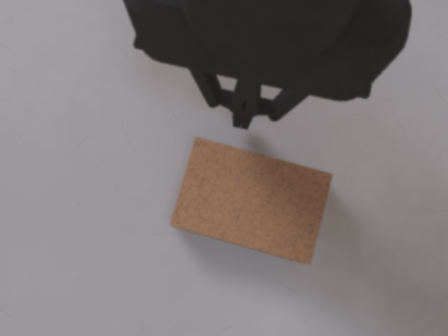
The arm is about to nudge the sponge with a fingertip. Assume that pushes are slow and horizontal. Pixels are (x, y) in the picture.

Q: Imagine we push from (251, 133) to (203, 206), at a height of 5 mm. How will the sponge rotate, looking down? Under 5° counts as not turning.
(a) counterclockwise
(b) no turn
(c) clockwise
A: a
